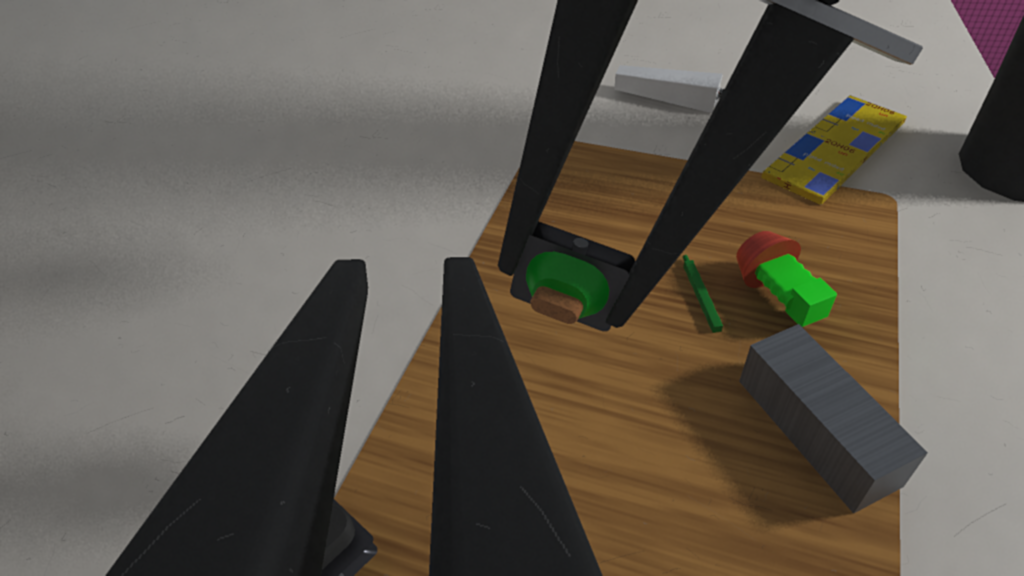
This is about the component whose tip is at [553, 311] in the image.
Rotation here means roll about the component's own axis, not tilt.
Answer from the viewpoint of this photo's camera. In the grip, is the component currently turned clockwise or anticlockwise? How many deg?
6.9° anticlockwise
